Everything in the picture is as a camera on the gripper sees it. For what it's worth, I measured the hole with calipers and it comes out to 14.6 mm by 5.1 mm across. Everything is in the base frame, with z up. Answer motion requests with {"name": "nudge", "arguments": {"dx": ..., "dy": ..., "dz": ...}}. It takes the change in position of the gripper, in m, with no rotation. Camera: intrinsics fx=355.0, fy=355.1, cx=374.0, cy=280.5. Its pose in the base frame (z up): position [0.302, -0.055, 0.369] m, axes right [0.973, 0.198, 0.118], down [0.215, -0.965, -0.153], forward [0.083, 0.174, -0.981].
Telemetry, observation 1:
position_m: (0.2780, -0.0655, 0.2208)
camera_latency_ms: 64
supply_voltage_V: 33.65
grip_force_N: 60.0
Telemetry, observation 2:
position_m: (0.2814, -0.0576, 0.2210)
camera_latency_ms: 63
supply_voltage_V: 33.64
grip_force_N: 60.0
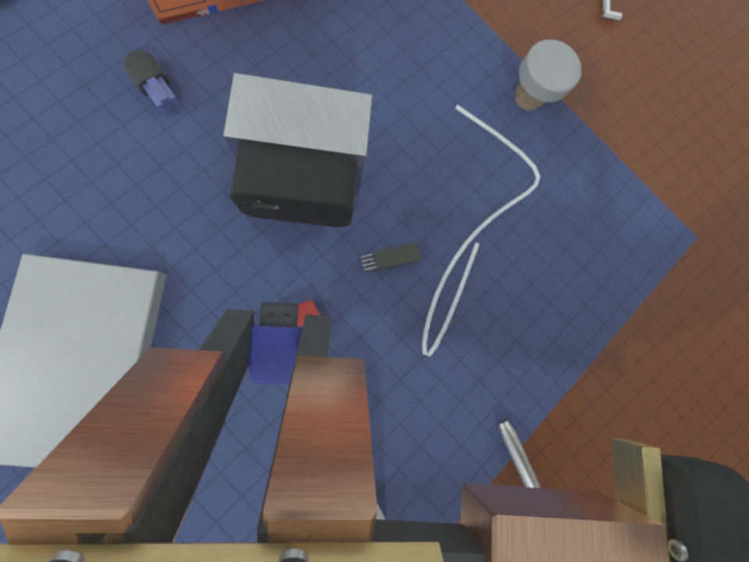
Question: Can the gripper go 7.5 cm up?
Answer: {"name": "nudge", "arguments": {"dx": 0.0000, "dy": 0.0000, "dz": 0.0750}}
